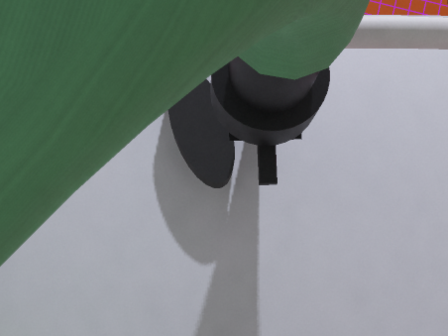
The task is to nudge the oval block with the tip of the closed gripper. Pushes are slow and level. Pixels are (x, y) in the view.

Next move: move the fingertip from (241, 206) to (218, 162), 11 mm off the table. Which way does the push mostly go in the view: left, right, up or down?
up

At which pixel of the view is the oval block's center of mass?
(200, 126)

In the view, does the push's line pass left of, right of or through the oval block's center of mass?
Through it

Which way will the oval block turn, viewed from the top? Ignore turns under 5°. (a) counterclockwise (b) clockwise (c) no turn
c
